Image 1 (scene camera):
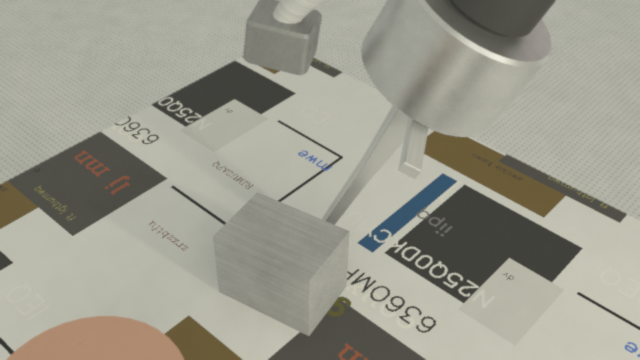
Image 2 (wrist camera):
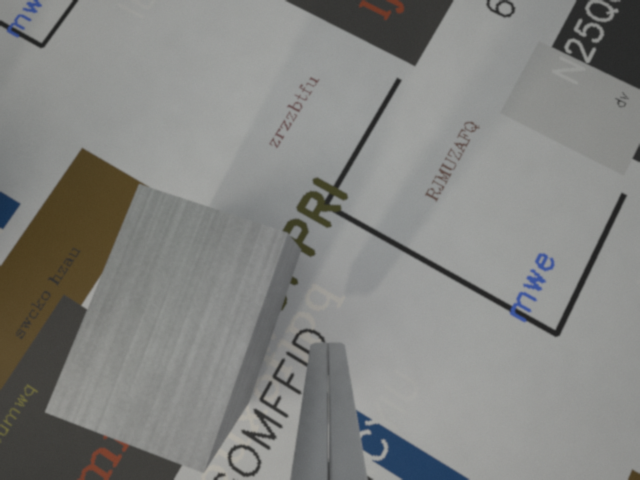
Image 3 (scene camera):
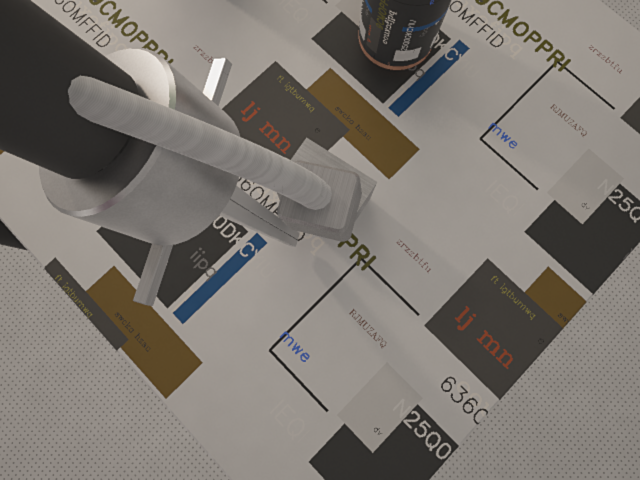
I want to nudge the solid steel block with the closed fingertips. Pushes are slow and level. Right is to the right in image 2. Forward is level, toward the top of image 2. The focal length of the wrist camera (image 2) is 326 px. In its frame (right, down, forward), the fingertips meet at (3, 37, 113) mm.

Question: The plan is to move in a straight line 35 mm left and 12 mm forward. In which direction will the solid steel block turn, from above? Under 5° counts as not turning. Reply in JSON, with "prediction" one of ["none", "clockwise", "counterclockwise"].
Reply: {"prediction": "none"}
